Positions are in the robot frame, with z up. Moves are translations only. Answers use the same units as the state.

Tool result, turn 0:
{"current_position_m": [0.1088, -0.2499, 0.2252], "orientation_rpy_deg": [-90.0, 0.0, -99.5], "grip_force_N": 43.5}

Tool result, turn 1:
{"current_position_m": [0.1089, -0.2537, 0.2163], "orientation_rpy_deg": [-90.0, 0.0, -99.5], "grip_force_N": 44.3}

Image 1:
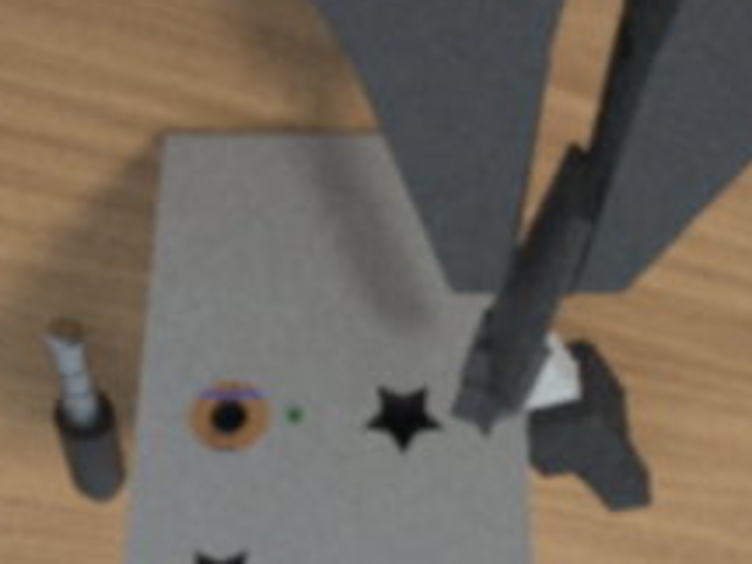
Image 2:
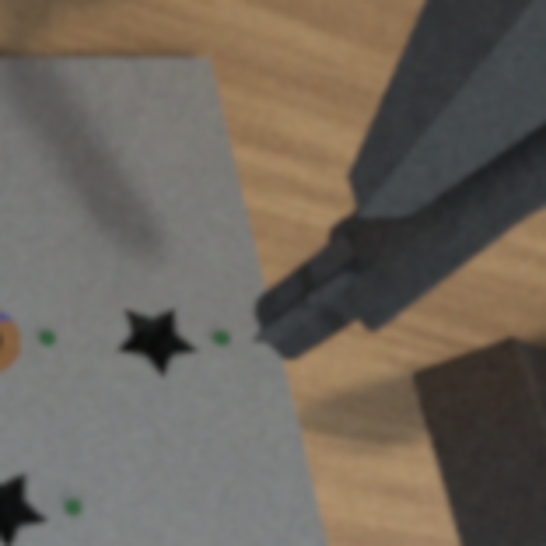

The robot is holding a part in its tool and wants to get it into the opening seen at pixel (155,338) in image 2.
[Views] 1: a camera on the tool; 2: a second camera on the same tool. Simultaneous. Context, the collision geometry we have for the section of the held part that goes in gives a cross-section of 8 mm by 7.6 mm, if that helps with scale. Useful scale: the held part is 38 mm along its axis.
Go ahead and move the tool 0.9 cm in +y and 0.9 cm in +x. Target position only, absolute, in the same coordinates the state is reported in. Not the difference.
[0.1179, -0.2447, 0.2163]
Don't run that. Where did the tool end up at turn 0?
[0.1088, -0.2499, 0.2252]
